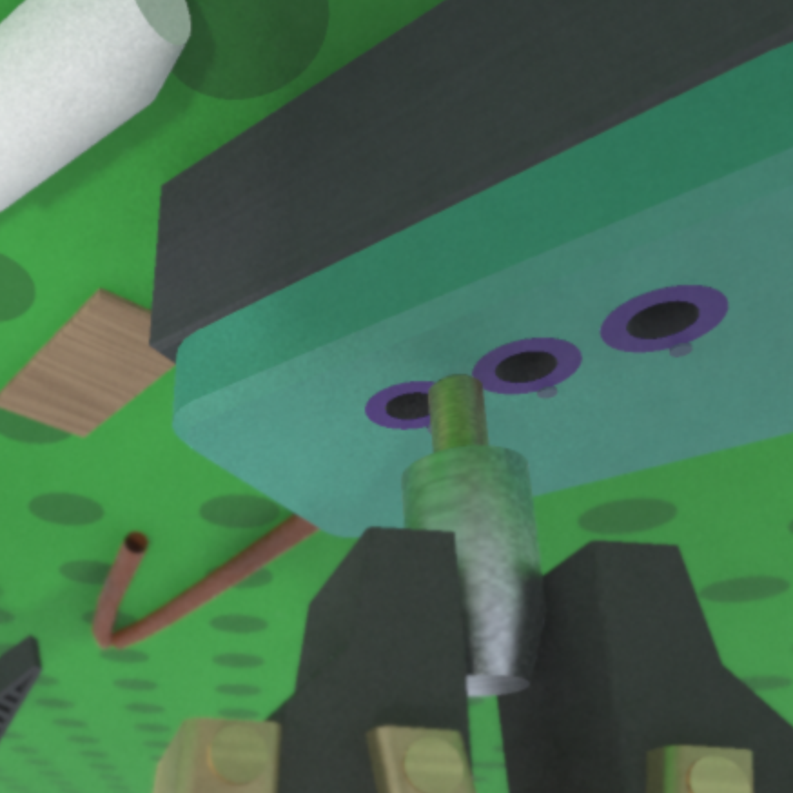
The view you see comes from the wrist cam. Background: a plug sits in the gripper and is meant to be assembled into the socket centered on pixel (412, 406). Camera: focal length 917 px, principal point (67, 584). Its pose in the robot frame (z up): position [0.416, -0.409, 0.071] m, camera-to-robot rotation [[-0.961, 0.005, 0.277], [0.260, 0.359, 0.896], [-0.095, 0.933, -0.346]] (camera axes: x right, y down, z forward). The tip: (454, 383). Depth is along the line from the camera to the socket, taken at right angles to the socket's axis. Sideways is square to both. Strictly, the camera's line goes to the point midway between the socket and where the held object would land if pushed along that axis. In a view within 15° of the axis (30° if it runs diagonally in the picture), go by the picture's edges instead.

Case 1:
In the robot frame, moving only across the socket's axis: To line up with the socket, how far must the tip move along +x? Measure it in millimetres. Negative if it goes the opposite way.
3.7
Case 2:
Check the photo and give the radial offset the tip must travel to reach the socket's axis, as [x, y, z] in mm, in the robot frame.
[3.7, 7.7, 0.0]
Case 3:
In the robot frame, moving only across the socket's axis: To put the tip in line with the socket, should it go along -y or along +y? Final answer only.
+y
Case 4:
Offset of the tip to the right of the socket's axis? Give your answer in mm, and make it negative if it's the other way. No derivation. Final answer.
4.5
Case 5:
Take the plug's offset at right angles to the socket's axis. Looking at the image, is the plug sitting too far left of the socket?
No
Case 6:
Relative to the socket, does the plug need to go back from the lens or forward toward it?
Back from the lens, 7.2 mm.
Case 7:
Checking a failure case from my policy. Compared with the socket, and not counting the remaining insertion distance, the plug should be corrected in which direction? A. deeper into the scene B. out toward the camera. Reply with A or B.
A
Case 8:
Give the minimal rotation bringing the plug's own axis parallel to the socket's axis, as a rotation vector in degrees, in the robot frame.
[0, 2, 0]
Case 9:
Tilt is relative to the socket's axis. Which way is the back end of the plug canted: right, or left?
It's canted right.
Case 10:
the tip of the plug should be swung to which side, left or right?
right
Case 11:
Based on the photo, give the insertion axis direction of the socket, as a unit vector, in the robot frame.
[0.00, 0.00, -1.00]
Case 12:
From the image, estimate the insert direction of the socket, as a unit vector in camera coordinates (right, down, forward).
[0.10, -0.93, 0.35]
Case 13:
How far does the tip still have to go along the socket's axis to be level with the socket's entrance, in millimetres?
2.1 mm
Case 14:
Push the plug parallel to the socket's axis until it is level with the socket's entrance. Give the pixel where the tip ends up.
(453, 366)
